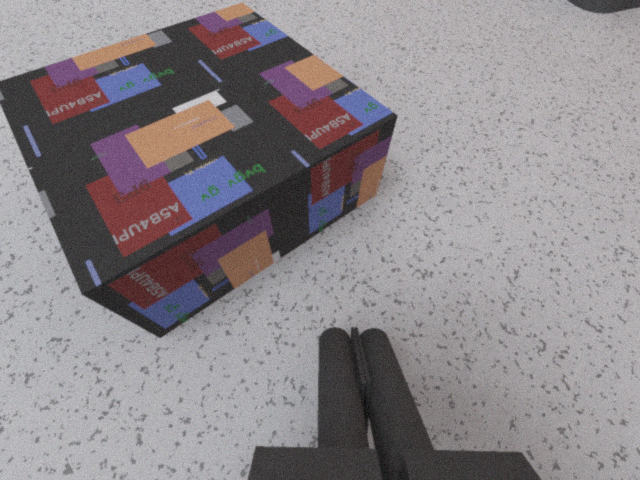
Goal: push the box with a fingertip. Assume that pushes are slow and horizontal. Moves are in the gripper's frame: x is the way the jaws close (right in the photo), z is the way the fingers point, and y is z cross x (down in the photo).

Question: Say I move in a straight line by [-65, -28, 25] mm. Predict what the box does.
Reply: It slides, and turns clockwise by about 20° (seen from above).

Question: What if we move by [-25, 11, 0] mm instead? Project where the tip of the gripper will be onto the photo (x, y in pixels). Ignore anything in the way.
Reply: [282, 372]

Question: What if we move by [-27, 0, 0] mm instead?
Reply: [278, 345]

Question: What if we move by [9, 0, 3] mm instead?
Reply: [377, 344]
